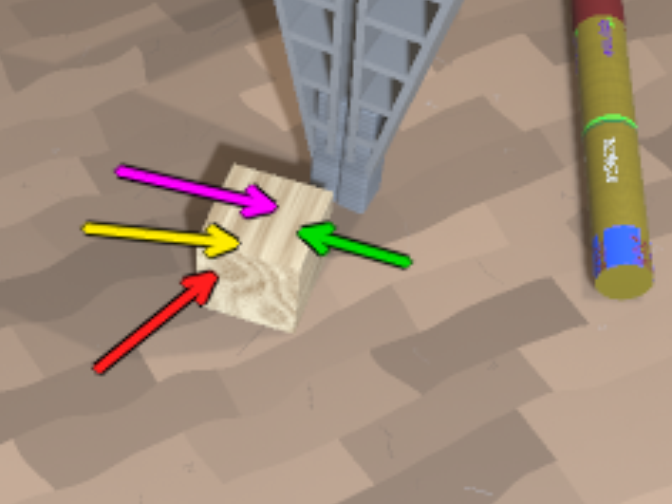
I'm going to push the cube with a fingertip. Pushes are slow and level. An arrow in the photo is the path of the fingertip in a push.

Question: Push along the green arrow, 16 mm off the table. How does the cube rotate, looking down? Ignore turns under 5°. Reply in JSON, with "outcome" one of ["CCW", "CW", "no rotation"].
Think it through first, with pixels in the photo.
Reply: The push goes from [405, 262] to [304, 232].
In the photo, it goes mostly left.
The center of mass is at [264, 249]. Projected to the push's height, it's at [264, 244].
The push's line passes above the center of mass.
Pushing left, above the center of mass, turns it counterclockwise.
Answer: {"outcome": "CCW"}
